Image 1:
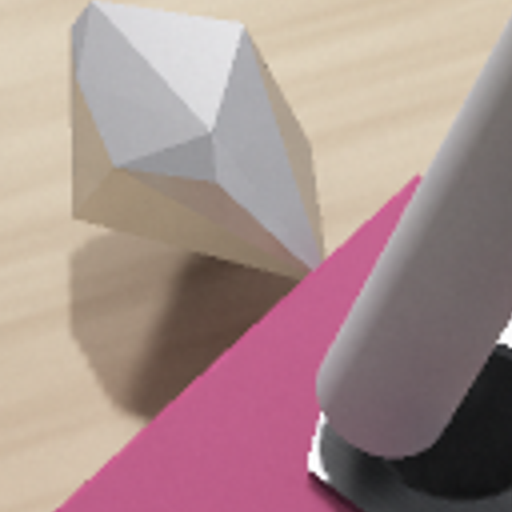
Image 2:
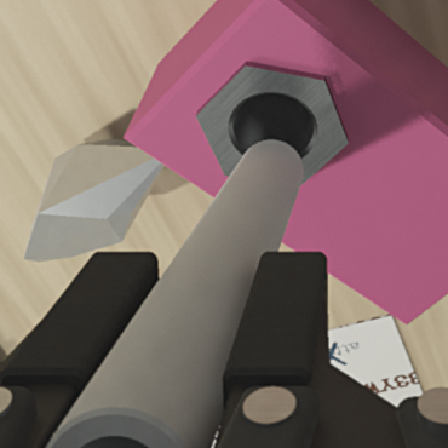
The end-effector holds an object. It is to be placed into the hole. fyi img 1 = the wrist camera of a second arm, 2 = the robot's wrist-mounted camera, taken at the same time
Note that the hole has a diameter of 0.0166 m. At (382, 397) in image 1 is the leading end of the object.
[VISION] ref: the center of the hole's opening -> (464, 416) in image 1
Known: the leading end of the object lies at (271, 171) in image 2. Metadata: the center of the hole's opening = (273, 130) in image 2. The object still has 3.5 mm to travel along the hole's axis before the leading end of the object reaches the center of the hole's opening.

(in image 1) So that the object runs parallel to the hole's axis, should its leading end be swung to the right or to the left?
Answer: right
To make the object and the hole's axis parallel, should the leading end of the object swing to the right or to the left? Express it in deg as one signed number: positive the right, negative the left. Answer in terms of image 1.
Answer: 21
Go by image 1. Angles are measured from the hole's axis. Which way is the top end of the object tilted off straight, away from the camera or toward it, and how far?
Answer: Away from the camera, 2 degrees
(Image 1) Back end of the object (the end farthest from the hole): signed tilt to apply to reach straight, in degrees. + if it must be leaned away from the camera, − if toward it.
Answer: -2°
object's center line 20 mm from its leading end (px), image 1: (453, 275)
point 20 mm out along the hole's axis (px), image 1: (460, 299)
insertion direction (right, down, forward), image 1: [-0.01, 0.67, 0.74]
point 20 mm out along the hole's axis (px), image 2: (263, 193)
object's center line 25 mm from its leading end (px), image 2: (250, 213)
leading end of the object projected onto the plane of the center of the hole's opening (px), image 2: (273, 160)
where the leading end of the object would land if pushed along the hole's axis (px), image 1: (383, 416)
